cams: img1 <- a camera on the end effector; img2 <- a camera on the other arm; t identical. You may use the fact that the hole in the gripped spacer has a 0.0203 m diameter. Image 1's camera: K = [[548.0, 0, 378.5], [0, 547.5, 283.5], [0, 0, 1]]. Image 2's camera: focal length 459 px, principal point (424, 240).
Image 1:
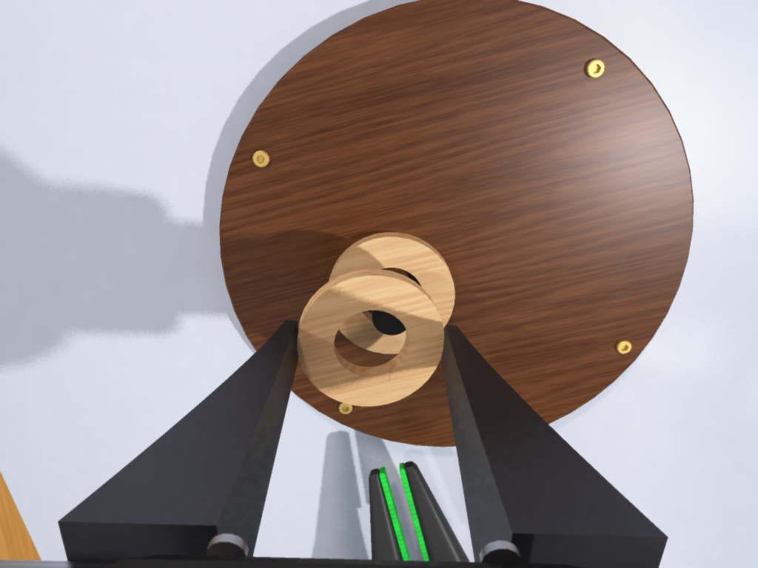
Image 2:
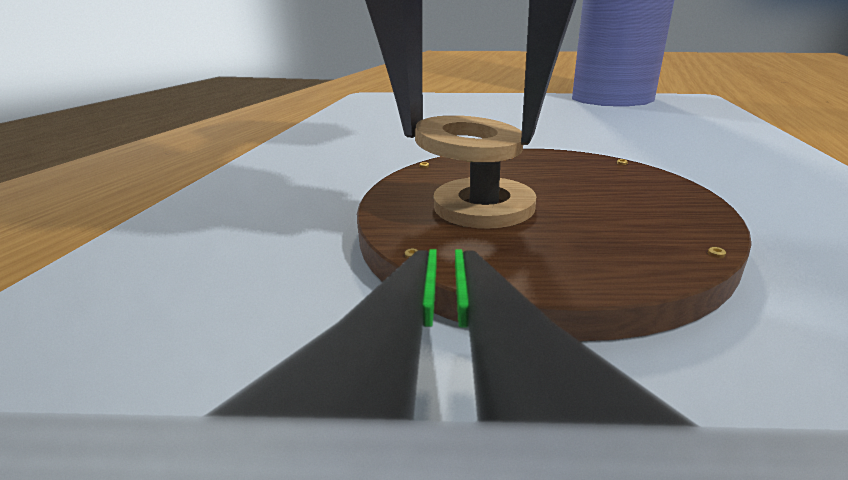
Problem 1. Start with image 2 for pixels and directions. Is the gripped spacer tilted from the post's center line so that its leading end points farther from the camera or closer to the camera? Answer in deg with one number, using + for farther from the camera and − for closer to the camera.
1
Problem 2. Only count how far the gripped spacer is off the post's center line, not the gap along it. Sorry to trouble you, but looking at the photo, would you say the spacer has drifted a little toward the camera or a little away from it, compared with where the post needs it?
toward
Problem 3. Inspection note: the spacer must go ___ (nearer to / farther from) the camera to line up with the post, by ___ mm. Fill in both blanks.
Farther from, 1 mm
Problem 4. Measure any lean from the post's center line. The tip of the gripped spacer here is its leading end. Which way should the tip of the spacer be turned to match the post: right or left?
Right
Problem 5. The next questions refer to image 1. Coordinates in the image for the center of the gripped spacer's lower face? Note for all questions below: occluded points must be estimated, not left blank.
(370, 335)
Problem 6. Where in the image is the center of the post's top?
(391, 317)
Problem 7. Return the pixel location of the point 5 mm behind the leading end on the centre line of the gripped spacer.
(371, 343)
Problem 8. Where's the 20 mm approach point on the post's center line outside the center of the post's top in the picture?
(393, 352)
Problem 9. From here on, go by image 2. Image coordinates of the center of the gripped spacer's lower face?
(468, 143)
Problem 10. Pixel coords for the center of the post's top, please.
(485, 160)
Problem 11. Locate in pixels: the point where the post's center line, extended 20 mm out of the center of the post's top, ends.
(487, 106)
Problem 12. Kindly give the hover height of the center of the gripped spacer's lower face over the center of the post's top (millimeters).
7 mm
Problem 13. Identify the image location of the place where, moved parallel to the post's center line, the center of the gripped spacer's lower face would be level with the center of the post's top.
(468, 160)
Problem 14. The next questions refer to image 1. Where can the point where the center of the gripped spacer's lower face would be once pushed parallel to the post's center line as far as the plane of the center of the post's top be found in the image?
(370, 324)
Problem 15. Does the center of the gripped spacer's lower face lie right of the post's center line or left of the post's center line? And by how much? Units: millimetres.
Left, 6 mm
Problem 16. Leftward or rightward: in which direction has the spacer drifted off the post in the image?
Leftward
